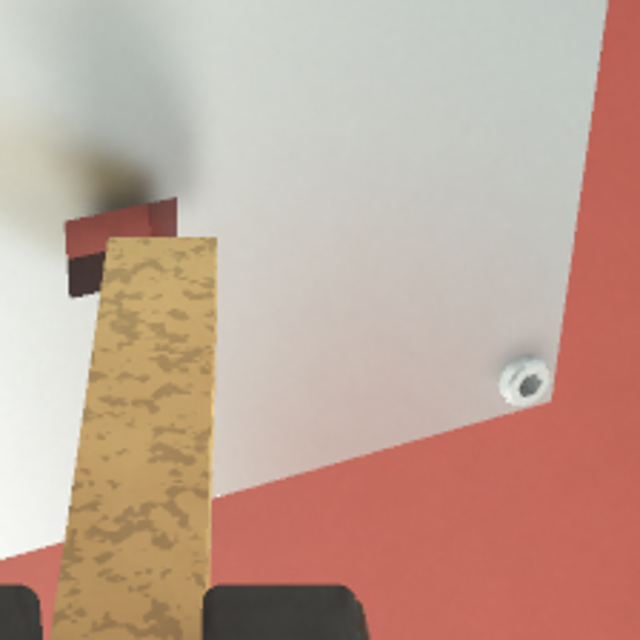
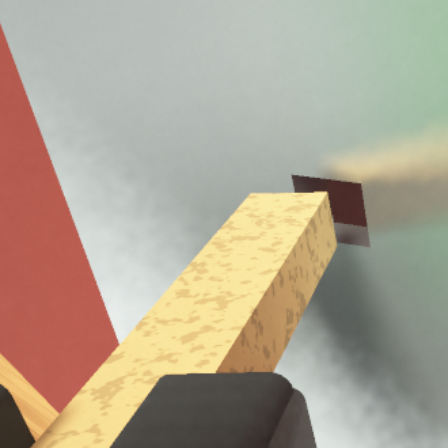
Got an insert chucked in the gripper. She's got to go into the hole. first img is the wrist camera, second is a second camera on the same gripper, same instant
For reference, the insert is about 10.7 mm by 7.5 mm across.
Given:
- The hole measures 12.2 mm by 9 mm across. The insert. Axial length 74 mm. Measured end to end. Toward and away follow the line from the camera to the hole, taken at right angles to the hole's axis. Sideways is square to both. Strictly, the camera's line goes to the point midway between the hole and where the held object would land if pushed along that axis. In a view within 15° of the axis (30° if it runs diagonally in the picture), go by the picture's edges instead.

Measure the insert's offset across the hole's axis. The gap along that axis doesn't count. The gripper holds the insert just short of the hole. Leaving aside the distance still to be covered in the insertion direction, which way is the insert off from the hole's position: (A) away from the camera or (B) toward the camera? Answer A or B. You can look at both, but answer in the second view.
A
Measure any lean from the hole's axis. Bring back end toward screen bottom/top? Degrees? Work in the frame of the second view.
Toward screen top, 11°
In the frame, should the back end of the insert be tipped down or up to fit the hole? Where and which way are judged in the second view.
up
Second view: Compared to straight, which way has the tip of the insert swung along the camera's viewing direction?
Away from the camera
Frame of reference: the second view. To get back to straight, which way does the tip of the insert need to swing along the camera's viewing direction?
Toward the camera
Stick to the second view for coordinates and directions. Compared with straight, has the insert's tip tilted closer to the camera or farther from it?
Farther from the camera.
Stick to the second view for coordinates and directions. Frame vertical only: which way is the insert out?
Toward the top
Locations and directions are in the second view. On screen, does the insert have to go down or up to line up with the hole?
Down
